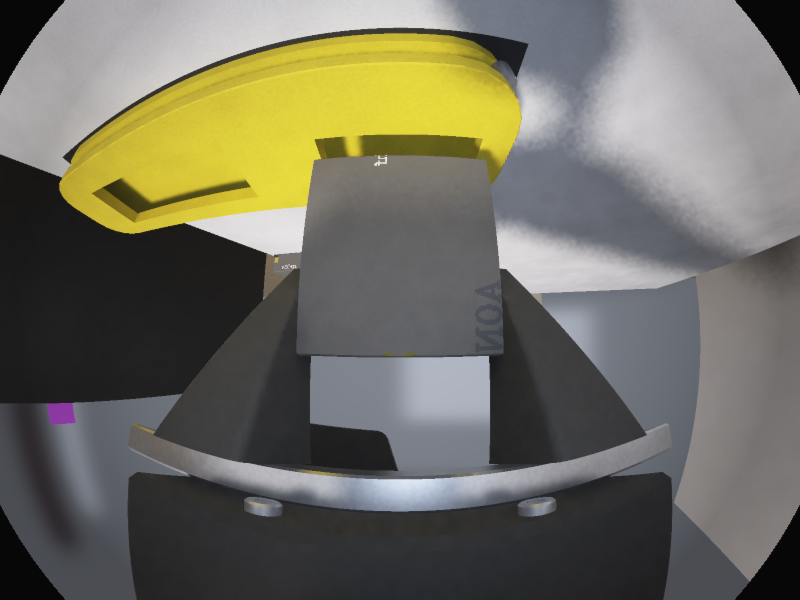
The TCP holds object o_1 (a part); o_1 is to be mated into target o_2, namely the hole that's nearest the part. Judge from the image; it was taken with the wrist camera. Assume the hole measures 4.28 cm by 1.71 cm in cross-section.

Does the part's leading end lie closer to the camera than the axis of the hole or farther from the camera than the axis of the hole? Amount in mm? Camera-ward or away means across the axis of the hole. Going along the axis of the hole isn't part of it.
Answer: Closer, 0.4 mm
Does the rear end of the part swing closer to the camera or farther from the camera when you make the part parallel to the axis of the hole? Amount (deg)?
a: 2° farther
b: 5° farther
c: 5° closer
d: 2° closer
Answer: c
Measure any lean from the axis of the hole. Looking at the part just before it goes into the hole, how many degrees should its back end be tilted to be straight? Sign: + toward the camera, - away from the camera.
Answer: +5°
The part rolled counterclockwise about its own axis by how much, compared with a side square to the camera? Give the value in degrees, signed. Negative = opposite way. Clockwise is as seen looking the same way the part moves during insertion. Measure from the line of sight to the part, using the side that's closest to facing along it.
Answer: 0
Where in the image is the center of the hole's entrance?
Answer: [398, 156]
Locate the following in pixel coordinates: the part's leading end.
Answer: [399, 172]
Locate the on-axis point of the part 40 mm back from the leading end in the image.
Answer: [399, 330]
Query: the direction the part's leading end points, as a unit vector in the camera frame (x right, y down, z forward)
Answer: [0.00, -0.99, 0.15]
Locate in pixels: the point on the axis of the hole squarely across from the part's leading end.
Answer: [398, 173]
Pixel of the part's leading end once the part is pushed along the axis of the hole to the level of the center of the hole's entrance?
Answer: [399, 155]
